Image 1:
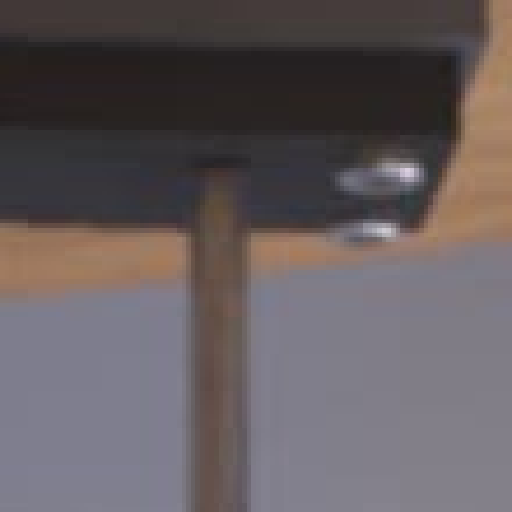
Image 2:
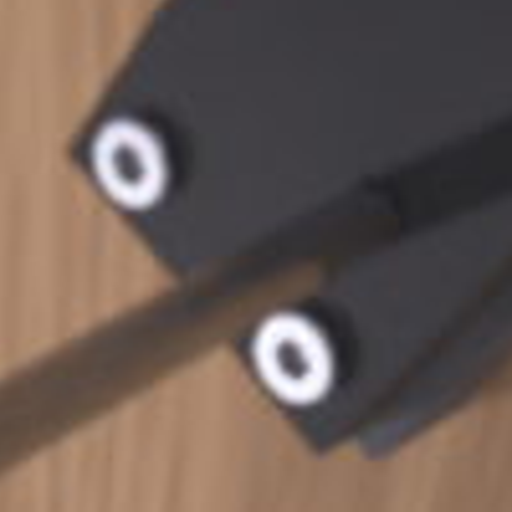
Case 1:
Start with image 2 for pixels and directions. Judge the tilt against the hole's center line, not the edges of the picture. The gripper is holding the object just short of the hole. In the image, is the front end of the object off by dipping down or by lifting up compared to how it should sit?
up
